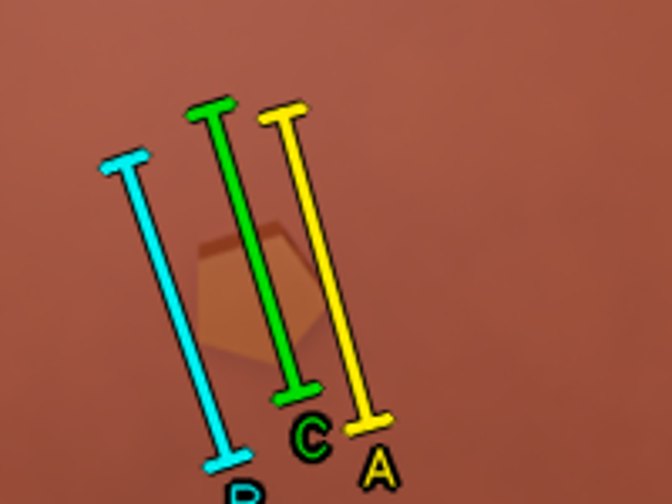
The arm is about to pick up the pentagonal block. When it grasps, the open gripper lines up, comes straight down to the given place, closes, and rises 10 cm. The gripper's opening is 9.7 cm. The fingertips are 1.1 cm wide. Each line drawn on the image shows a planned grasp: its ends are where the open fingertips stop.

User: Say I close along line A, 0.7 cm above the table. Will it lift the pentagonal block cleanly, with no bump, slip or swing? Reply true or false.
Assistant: false
